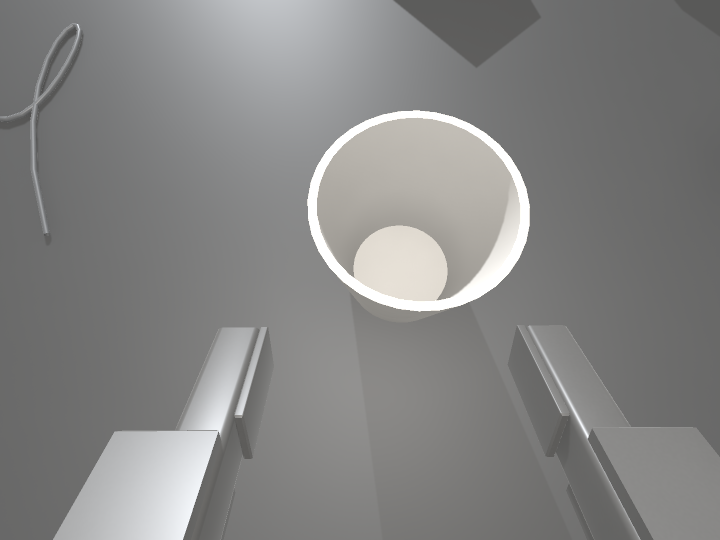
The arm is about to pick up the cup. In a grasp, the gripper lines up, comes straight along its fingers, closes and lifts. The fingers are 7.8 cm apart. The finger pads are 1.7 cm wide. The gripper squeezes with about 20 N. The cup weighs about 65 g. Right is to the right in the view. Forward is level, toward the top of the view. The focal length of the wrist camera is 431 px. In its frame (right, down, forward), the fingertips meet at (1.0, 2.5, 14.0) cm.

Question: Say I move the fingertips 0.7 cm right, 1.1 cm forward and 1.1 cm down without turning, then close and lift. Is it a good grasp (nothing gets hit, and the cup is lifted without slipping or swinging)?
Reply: No

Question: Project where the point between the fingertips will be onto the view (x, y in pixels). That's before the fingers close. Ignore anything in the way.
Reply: (408, 318)

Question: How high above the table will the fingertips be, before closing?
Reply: 7.6 cm

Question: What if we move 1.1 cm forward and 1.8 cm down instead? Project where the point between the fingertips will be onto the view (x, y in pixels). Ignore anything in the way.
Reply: (387, 322)

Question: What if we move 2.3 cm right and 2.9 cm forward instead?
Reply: (455, 260)

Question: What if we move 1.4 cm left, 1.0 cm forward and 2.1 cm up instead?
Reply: (346, 299)

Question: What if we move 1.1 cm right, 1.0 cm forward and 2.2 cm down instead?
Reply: (414, 328)

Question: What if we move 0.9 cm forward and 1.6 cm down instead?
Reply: (388, 327)

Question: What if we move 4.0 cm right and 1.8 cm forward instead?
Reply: (508, 291)

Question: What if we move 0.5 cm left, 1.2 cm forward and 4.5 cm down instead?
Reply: (372, 333)

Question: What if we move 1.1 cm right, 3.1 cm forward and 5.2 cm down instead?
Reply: (406, 296)
